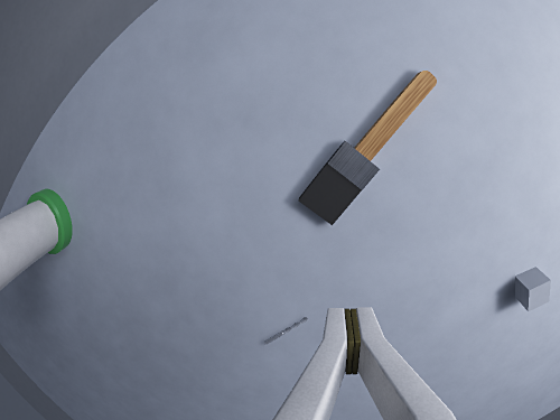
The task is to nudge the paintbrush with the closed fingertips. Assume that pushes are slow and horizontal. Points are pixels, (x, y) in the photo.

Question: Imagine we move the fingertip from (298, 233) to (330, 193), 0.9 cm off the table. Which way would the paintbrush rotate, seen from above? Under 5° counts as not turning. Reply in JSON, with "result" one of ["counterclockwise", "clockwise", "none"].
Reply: {"result": "none"}
